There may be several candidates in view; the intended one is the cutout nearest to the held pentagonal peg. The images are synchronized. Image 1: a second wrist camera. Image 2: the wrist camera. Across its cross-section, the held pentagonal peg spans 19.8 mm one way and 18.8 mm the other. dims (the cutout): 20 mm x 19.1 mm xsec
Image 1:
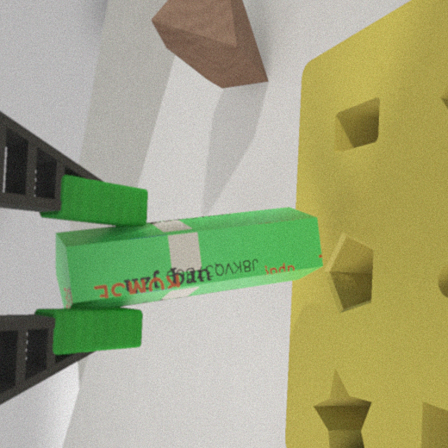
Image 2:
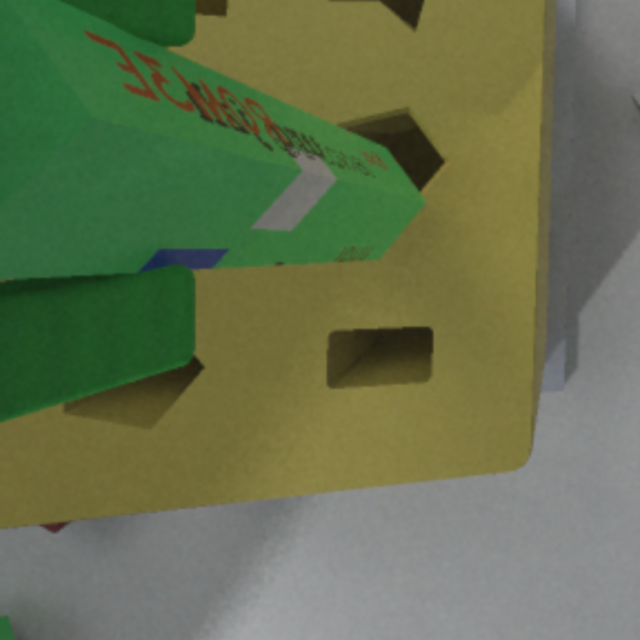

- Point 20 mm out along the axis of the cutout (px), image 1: (280, 269)
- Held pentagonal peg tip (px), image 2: (362, 203)
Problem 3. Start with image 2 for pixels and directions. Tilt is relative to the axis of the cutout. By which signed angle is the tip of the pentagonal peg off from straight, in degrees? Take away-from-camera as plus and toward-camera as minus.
-2°
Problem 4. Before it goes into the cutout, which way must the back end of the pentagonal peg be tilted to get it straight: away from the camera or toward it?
The back end must be tilted 2° toward the camera.
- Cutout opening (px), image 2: (387, 160)
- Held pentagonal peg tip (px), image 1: (300, 242)
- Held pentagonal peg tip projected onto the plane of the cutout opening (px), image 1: (348, 245)
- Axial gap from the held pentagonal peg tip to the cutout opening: 14 mm
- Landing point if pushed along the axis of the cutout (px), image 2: (390, 197)
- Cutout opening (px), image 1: (349, 273)
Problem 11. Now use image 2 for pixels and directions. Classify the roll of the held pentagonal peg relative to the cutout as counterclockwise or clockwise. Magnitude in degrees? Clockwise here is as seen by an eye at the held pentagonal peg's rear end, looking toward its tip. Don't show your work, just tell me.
Counterclockwise, 2 degrees
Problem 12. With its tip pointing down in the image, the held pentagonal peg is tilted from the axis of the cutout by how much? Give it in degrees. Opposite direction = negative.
10
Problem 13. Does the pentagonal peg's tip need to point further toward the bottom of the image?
No
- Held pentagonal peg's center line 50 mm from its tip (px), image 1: (118, 266)
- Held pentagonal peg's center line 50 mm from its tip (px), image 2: (96, 155)
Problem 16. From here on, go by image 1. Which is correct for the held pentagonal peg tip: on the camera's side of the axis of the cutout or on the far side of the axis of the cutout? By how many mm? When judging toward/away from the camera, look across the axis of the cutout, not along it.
Far side, 1 mm
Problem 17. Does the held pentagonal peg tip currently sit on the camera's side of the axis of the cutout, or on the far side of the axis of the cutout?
Far side
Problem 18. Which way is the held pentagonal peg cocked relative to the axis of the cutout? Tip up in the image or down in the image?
Up
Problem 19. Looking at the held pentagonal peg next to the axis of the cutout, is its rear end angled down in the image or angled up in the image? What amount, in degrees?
Down, 10 degrees
